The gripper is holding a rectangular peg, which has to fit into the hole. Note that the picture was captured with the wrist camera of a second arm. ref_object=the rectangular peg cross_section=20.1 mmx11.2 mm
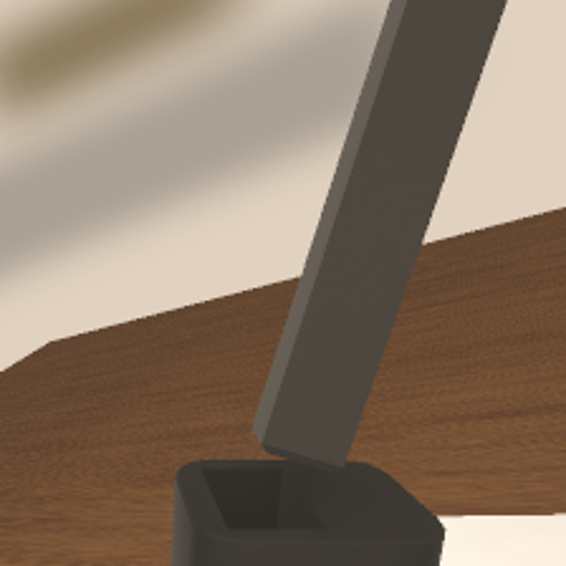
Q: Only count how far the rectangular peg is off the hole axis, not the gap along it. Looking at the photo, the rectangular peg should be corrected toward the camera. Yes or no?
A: Yes
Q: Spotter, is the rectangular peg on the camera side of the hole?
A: No
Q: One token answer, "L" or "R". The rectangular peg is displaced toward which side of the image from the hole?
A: R
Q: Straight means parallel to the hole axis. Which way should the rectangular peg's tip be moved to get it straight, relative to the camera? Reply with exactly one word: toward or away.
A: away
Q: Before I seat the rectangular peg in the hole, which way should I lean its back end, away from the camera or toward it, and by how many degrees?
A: Toward the camera, by 13.0 degrees.
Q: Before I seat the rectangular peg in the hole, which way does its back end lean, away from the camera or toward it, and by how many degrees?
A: Away from the camera, by 13.0 degrees.
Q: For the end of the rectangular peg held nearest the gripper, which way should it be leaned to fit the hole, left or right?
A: left
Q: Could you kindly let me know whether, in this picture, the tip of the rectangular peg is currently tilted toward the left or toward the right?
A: The tip is tilted toward the left.
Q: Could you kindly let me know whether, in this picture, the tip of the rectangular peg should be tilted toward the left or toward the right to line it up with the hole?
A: The tip should be tilted toward the right.
